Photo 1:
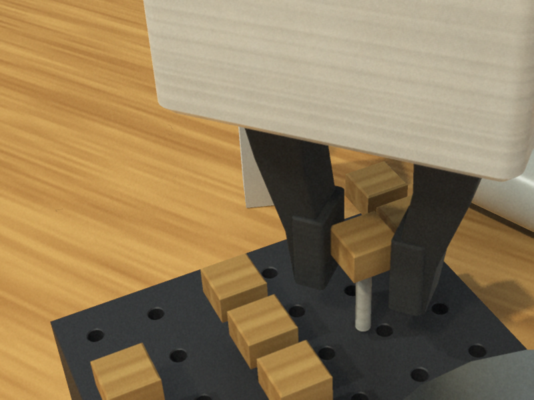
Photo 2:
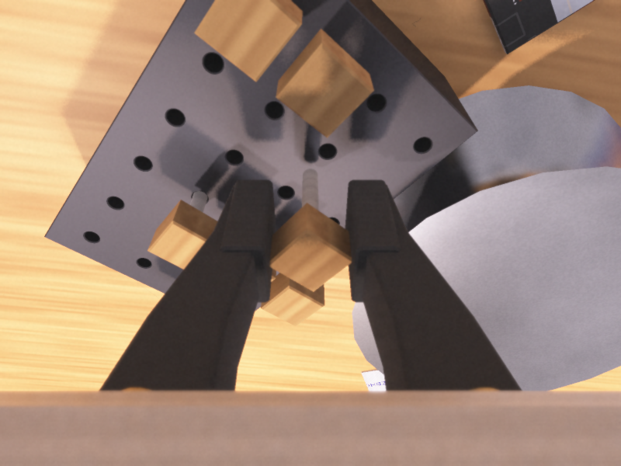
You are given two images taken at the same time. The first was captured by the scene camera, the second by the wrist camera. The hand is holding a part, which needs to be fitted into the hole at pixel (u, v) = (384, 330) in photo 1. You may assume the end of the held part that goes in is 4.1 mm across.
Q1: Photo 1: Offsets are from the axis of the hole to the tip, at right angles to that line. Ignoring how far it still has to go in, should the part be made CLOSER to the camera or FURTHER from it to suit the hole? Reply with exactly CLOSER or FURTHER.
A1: FURTHER
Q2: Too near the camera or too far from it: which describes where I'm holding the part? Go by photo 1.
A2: Too near the camera.
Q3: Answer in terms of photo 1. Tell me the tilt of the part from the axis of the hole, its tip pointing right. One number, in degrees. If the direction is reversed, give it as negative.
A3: 0
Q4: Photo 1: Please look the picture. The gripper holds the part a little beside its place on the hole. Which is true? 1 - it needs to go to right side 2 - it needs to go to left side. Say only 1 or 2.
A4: 1
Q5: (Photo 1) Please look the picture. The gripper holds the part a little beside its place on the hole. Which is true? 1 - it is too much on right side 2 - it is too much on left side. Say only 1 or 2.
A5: 2
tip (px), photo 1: [363, 325]
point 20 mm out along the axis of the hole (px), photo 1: [386, 276]
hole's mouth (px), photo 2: [327, 151]
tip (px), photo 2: [310, 175]
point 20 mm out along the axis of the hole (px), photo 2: [330, 196]
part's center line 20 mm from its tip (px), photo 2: [310, 223]
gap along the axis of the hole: 4.3 mm
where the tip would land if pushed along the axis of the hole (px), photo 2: [310, 166]
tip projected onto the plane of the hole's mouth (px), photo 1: [362, 336]
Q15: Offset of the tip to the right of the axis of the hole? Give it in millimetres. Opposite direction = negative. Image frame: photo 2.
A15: -4.8
